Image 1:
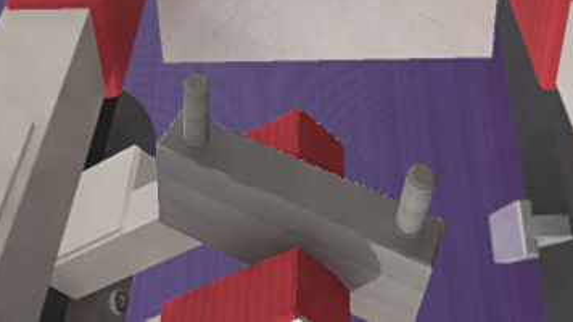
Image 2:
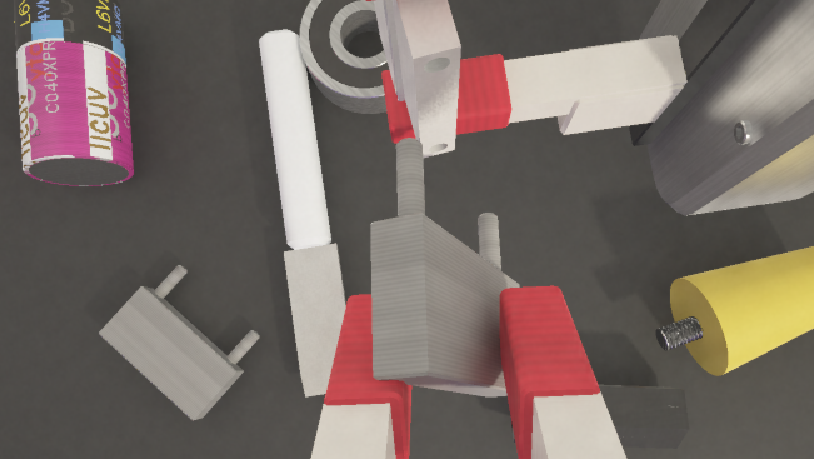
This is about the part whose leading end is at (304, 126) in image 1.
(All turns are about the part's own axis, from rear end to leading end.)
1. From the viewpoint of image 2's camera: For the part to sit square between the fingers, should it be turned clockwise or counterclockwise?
clockwise

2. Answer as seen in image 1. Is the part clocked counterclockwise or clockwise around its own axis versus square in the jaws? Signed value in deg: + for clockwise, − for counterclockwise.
23

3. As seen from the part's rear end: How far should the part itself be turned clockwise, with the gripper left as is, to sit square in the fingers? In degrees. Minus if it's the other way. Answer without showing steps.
23
